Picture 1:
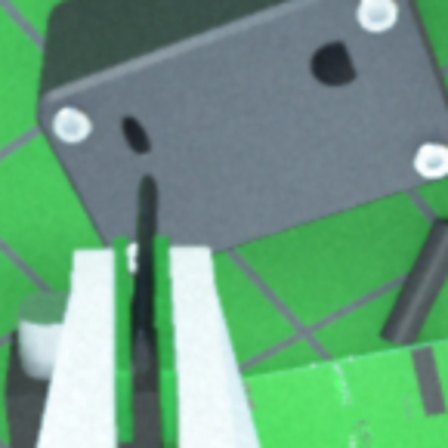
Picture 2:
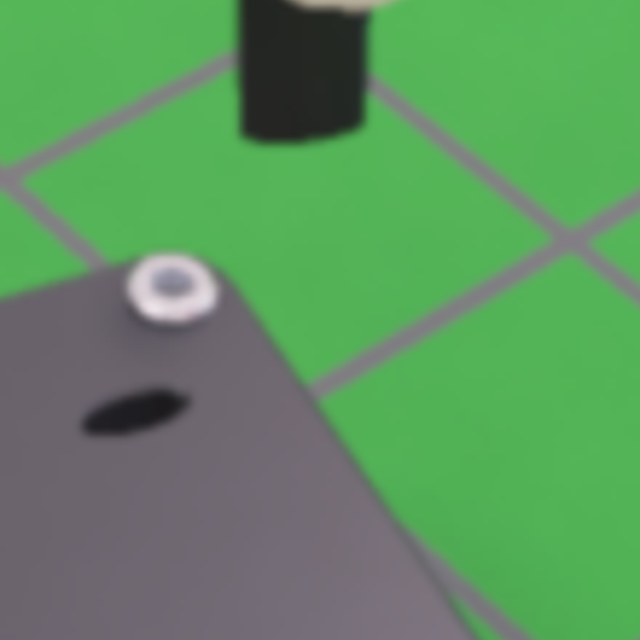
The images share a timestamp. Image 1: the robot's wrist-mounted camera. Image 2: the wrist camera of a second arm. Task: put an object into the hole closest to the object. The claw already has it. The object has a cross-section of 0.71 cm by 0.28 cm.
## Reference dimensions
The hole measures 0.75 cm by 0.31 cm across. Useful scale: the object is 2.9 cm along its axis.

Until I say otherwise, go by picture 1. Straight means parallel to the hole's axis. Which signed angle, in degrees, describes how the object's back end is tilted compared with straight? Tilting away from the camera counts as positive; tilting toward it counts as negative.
+8°
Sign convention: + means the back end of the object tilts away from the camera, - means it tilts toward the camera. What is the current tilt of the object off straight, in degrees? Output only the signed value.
+8
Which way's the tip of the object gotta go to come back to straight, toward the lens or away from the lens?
Away
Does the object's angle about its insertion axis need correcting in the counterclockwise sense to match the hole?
Yes.
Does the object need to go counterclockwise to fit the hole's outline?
Yes
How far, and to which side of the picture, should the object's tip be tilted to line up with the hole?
2° to the left
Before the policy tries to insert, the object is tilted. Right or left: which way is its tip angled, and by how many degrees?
Right, 2 degrees
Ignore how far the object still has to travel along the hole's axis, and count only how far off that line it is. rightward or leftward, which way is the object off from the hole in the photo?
rightward
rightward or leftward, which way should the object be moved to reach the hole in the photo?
leftward
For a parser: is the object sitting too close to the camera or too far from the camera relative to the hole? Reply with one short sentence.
It is too close to the camera.
